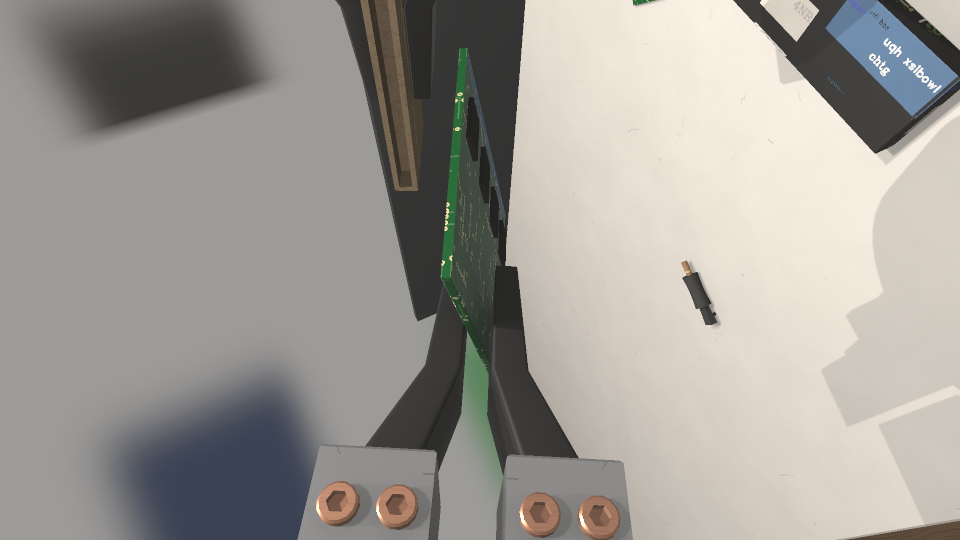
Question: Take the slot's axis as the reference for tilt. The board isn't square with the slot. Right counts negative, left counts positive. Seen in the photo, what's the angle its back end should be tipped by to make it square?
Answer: -1.5°
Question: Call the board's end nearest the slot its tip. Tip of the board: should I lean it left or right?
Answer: Left.
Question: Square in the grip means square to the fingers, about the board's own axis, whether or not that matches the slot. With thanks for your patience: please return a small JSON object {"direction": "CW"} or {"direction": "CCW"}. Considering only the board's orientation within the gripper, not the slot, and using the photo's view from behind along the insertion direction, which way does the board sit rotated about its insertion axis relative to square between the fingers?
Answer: {"direction": "CCW"}
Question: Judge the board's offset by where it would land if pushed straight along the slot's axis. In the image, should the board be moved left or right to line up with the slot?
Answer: Left
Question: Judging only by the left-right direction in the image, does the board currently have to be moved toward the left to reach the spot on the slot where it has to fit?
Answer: Yes
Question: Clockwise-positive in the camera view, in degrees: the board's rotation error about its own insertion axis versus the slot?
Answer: -11.2°
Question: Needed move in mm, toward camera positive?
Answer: 7.1 mm
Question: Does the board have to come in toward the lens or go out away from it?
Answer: in
